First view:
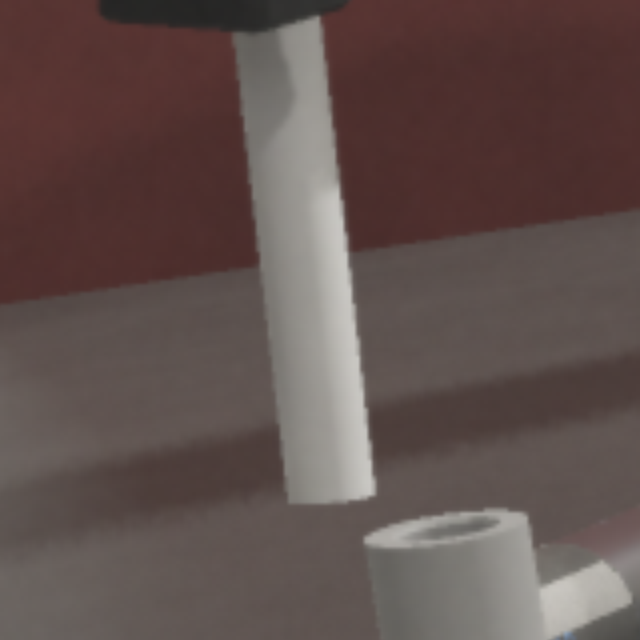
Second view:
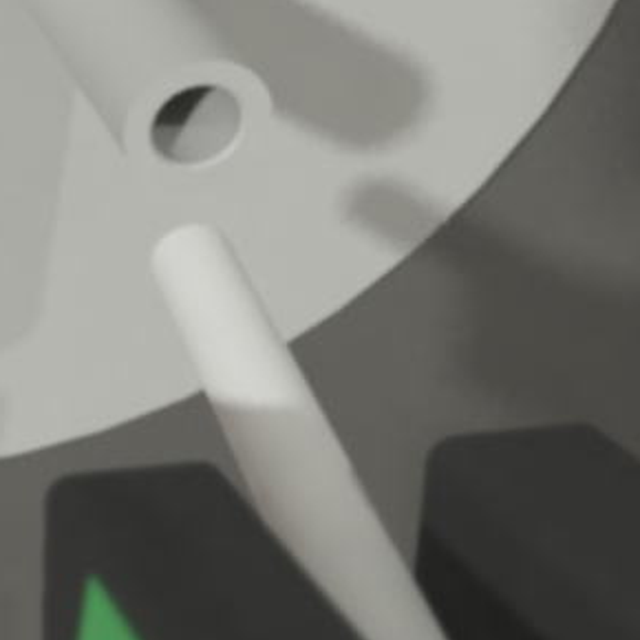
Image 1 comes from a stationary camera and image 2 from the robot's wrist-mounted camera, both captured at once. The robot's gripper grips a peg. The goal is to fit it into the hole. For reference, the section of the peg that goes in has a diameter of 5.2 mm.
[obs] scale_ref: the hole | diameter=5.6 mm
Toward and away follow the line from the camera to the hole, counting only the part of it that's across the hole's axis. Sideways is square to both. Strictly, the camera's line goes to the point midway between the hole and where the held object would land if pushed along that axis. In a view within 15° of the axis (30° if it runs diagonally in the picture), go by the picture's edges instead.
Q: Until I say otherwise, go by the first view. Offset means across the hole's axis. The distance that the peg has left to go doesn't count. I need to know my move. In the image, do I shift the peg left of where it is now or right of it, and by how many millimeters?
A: Right of it, 6.2 mm
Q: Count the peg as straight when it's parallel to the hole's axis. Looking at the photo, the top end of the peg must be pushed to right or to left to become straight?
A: left
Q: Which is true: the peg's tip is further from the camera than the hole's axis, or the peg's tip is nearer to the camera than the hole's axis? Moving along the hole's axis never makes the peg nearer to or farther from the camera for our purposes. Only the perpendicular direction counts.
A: further
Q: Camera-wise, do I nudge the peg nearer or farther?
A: nearer
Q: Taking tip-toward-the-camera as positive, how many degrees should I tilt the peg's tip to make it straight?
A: -4 degrees
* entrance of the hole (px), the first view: (445, 528)
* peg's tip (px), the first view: (331, 498)
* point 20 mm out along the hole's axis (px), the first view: (389, 193)
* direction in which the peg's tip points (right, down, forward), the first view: [0.13, 0.99, 0.05]
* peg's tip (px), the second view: (191, 258)
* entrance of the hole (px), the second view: (198, 127)
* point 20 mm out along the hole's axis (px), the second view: (331, 302)
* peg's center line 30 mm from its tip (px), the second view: (354, 587)
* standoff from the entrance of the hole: 1.8 mm
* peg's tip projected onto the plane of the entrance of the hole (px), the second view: (182, 244)
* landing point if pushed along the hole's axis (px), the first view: (336, 526)
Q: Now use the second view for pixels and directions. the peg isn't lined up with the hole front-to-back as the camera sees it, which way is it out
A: back, away from the camera
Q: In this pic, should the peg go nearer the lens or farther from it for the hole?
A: Nearer
